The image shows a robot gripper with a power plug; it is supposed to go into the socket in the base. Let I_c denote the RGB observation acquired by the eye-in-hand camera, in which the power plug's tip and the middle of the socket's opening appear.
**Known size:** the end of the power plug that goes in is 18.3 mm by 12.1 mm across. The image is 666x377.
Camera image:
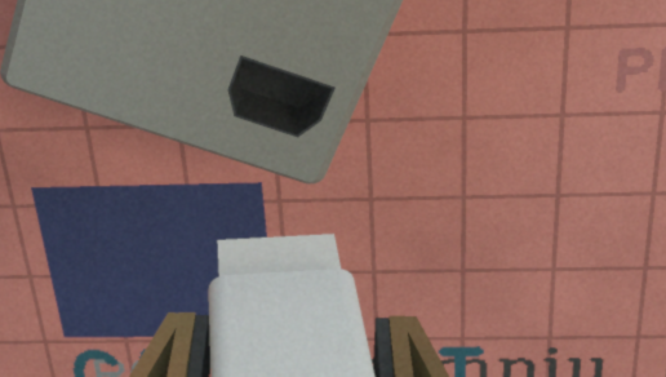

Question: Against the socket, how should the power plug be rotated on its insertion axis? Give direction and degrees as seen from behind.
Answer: Clockwise 19°
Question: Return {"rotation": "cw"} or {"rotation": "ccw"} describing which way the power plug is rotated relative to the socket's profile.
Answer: {"rotation": "ccw"}
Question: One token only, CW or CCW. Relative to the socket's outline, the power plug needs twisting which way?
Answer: CW
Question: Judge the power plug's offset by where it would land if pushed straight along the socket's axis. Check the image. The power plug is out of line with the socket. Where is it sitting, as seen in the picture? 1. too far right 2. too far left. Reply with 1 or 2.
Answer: 1
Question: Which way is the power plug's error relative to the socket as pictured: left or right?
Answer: Right
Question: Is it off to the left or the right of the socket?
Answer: right
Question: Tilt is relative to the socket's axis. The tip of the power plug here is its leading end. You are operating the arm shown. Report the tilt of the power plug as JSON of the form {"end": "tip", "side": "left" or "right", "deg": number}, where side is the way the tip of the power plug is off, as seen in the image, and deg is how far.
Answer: {"end": "tip", "side": "left", "deg": 8}
